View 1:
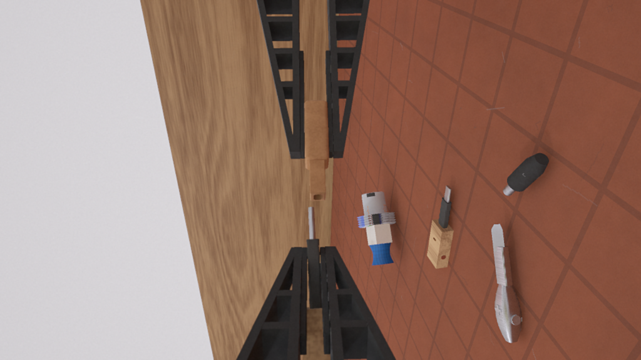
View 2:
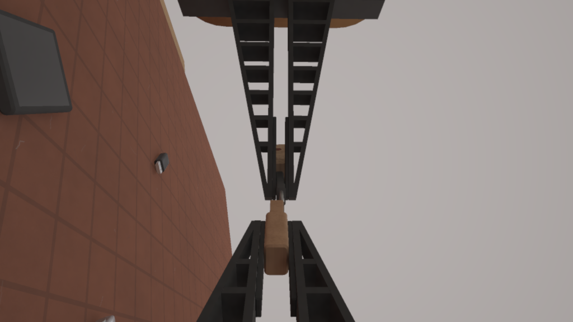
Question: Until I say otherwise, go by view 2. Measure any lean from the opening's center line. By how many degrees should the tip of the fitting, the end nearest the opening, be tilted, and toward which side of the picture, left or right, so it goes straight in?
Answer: 2° to the left

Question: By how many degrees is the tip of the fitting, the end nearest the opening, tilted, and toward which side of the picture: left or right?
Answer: 2° to the right

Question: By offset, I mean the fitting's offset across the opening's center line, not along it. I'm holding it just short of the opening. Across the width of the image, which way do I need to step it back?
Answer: To the left.

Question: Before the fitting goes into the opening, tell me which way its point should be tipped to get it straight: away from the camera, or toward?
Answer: Away

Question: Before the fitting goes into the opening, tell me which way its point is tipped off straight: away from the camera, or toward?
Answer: Toward

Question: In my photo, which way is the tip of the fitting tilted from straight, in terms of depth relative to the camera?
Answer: Toward the camera

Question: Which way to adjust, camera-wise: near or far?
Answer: Near.

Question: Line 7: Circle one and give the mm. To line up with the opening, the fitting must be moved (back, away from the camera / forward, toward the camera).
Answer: Forward, toward the camera, 0.9 mm
